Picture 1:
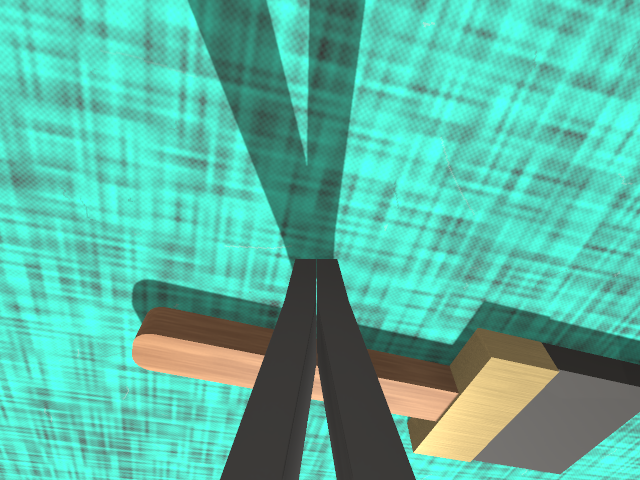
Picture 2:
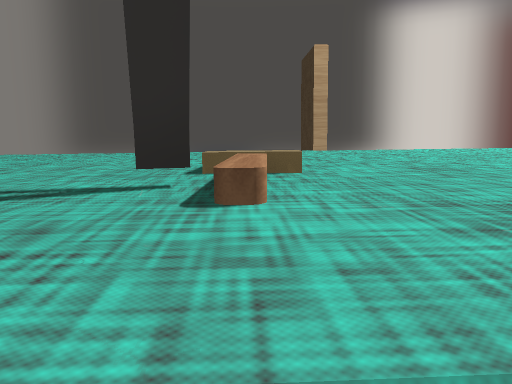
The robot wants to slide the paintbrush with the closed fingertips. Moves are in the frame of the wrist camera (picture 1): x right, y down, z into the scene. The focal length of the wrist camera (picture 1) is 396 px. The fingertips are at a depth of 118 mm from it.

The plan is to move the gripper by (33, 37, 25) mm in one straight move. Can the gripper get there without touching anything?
No.

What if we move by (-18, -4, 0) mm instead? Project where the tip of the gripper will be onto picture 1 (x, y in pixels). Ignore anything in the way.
(257, 276)
